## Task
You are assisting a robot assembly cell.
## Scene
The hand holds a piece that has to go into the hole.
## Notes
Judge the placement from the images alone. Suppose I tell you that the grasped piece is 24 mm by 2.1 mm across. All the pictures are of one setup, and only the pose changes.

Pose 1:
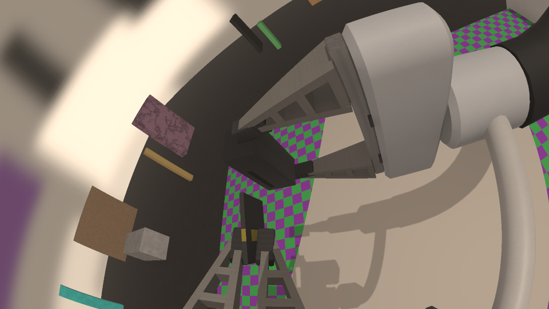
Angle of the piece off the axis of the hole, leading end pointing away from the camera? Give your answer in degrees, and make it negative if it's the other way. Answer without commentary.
-6
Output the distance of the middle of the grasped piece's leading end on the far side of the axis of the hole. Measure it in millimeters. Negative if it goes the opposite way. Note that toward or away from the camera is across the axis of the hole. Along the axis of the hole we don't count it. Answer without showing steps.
-7.0
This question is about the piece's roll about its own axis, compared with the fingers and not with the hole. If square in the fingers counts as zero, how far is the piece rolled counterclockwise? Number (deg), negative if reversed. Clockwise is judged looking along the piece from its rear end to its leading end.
+16

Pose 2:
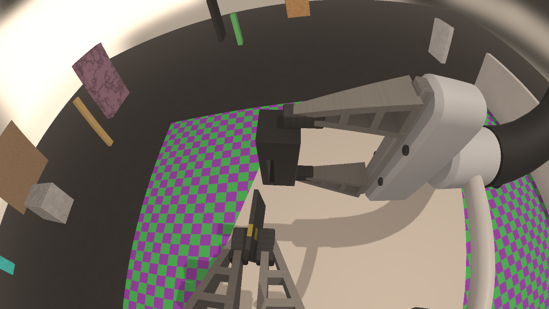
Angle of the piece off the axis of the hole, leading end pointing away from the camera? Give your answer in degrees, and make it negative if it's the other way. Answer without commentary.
-1
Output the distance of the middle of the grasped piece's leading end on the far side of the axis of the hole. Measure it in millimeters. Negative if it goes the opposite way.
+5.3
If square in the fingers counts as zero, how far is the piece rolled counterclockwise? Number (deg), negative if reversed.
+5

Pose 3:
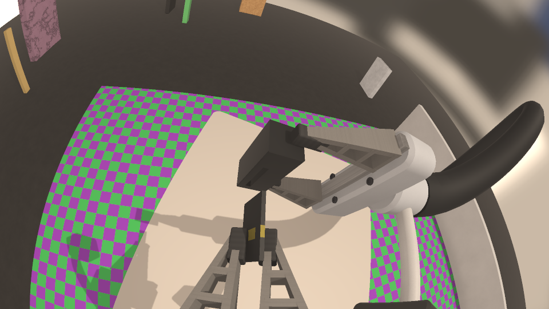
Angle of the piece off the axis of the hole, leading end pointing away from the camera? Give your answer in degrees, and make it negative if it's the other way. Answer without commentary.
0
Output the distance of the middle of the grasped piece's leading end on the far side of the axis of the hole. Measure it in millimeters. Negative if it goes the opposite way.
0.0
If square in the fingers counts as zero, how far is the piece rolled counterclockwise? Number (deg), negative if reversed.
-28

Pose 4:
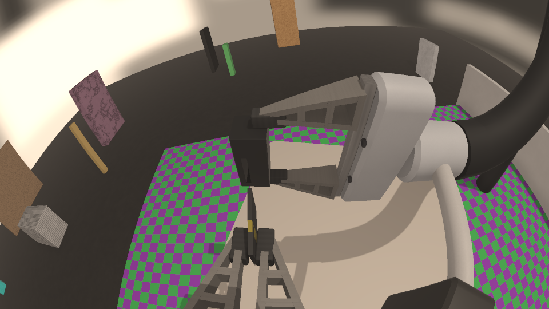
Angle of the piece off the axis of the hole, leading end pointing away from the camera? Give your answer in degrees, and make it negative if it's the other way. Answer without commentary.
+1
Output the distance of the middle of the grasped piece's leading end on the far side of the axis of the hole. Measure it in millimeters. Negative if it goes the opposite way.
-3.0
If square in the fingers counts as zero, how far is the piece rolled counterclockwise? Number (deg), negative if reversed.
0
